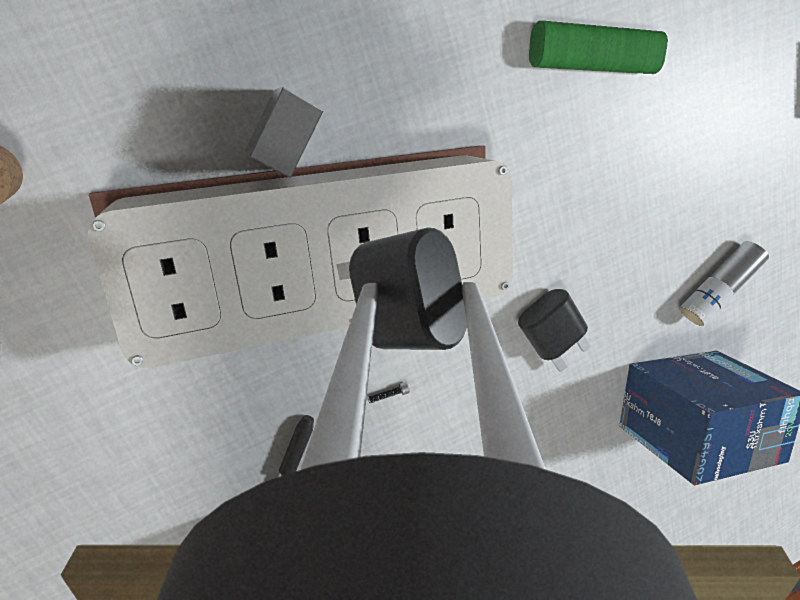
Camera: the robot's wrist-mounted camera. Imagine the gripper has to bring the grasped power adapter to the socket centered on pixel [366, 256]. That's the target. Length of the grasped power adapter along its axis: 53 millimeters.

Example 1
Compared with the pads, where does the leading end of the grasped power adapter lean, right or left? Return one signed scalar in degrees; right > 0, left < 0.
-42
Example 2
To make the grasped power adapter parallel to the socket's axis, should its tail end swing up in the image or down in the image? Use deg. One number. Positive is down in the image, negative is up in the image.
18
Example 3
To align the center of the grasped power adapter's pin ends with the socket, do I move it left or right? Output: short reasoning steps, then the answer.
Leading end at (347, 298), socket at (366, 256)
Gap along the axis ≈ 61.4 mm
Pushed straight in, it lands at (320, 259)
Its miss has a component of 45.9 px left
Scale that way ≈ 1.97 px/mm
Offset = 45.9 / 1.97 = 23.3 mm
=> right
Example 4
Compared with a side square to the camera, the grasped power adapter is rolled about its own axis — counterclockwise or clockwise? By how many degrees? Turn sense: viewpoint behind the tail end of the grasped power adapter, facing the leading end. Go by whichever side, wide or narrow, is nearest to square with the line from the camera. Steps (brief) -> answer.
Across its leading end, its midline runs from (339, 263) to (355, 333)
Square to the camera, that would run from (343, 262) to (351, 334)
So it's rolled about 8° counterclockwise
=> counterclockwise, 8°
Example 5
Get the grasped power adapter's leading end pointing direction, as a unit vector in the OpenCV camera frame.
[-0.65, 0.08, 0.75]
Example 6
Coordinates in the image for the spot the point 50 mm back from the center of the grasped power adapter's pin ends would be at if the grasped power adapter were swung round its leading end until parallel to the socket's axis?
(383, 350)
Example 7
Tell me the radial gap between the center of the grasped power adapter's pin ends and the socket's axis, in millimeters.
23.3 mm
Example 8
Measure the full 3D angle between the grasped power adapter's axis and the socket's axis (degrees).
31°
